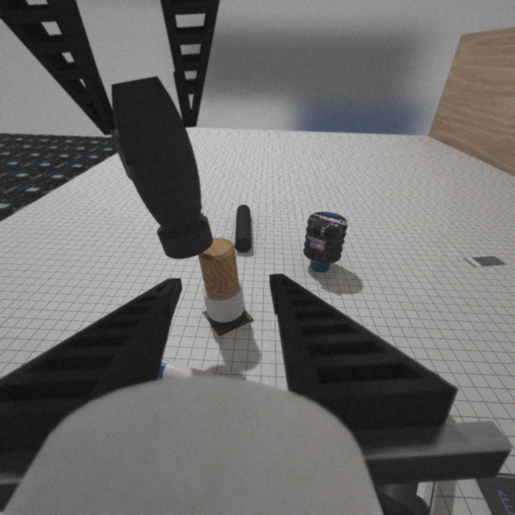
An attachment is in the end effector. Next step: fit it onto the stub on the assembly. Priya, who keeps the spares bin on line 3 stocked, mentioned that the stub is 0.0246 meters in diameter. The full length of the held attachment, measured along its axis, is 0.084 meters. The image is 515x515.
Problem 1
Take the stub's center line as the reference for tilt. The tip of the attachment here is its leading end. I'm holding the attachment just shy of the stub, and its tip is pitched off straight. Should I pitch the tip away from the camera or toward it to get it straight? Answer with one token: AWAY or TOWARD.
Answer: AWAY

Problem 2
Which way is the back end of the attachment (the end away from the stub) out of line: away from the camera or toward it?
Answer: Away from the camera

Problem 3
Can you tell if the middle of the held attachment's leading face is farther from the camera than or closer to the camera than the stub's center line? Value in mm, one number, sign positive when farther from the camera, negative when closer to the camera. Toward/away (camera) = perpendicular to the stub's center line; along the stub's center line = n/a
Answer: -11.2

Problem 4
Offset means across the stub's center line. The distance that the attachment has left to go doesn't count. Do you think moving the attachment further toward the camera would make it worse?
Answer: Yes

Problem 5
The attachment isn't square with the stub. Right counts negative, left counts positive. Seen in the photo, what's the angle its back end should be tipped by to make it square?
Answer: -5°

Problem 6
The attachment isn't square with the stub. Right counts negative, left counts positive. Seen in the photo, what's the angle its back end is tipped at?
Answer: 5°
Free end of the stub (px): [215, 246]
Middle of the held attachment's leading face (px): [189, 245]
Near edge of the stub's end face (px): [218, 255]
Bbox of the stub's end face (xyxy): [199, 237, 231, 255]
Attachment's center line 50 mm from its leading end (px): [161, 160]
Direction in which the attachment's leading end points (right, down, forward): [0.15, 0.82, 0.55]
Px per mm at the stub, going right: 1.5
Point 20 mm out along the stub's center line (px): [211, 219]
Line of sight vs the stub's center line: 56 deg

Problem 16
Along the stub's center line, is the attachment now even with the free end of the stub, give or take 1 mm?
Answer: No
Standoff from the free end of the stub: 11.6 mm
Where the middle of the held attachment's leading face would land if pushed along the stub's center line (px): [192, 260]
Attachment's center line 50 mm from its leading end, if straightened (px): [169, 160]
